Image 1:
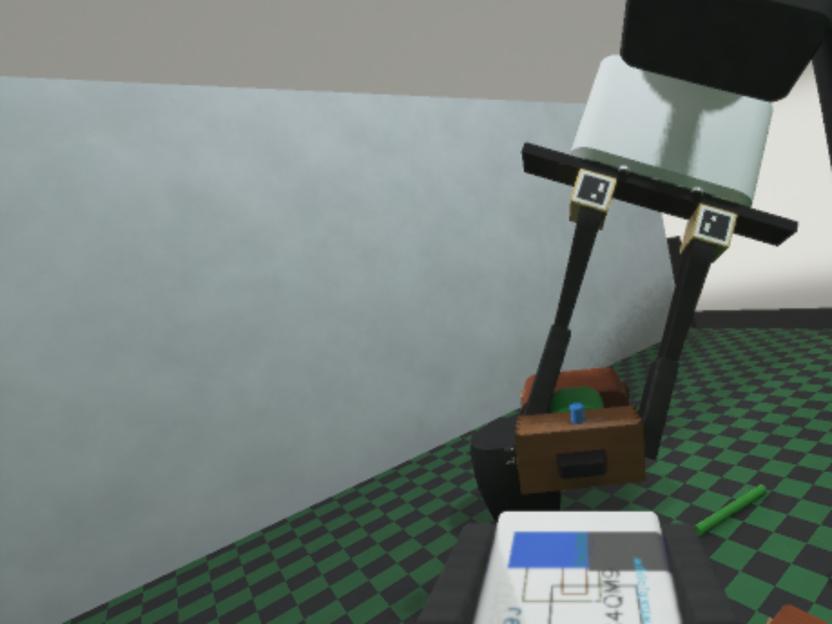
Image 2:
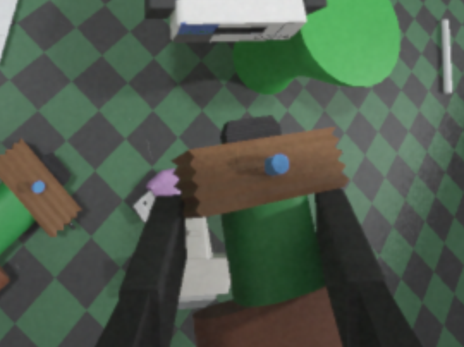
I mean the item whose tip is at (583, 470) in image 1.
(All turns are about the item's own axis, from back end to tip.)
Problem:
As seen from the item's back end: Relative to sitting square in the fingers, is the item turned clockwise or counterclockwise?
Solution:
clockwise
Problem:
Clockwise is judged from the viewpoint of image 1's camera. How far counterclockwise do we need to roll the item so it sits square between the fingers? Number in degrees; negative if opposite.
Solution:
-20
